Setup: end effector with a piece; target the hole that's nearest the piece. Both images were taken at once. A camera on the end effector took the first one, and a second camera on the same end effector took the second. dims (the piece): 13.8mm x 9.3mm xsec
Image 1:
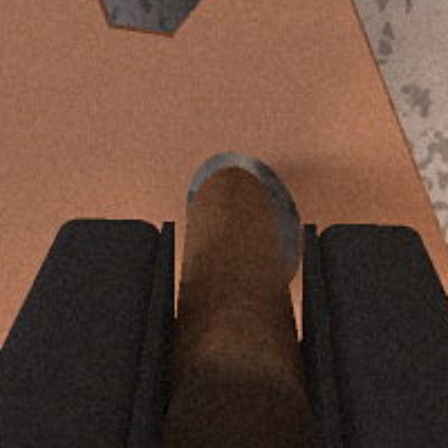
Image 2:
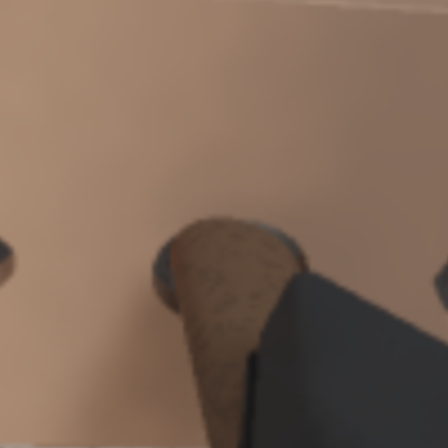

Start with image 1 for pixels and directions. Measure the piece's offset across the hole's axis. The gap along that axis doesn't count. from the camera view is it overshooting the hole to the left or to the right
to the left
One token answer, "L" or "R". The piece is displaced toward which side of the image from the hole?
L
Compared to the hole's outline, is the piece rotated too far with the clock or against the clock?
with
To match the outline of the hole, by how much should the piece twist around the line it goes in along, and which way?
Anticlockwise, 22°.
